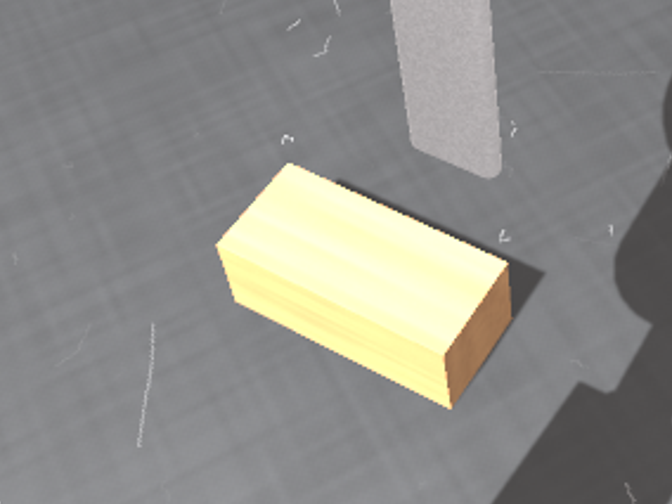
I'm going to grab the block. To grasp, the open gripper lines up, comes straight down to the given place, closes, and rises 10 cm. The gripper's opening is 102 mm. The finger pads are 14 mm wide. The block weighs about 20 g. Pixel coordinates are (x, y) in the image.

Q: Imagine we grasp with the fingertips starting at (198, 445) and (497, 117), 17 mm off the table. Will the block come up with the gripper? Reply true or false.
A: true
